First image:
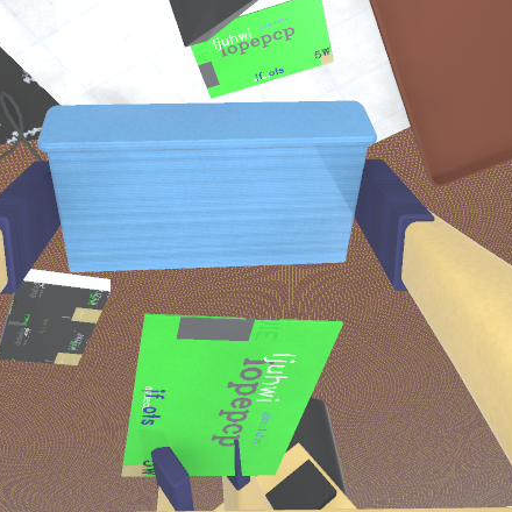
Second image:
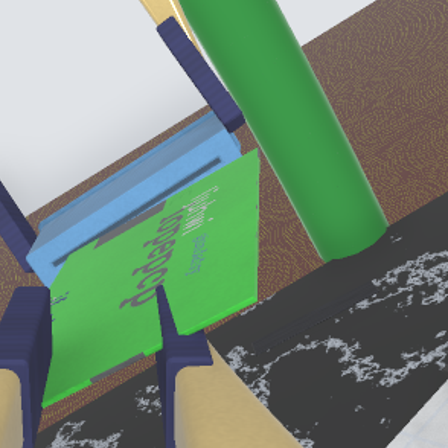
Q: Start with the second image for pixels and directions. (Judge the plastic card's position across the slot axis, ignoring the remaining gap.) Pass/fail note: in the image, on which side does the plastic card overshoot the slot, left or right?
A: Right
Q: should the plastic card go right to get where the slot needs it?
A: no
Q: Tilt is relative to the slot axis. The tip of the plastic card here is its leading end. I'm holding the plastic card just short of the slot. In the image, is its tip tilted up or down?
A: Up
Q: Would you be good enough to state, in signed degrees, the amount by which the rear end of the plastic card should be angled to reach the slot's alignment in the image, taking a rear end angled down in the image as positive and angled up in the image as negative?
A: -5°
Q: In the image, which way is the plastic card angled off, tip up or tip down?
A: Tip up
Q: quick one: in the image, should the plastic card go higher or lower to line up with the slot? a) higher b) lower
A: b
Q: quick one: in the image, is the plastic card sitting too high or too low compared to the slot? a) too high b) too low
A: a
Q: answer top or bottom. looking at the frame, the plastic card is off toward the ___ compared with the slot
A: top
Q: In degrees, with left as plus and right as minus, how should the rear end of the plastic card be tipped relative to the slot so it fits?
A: -7°
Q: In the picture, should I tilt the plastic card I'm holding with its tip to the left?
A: Yes
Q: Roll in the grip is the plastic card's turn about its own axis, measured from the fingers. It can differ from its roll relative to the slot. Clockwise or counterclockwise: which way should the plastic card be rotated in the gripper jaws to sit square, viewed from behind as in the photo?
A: Clockwise
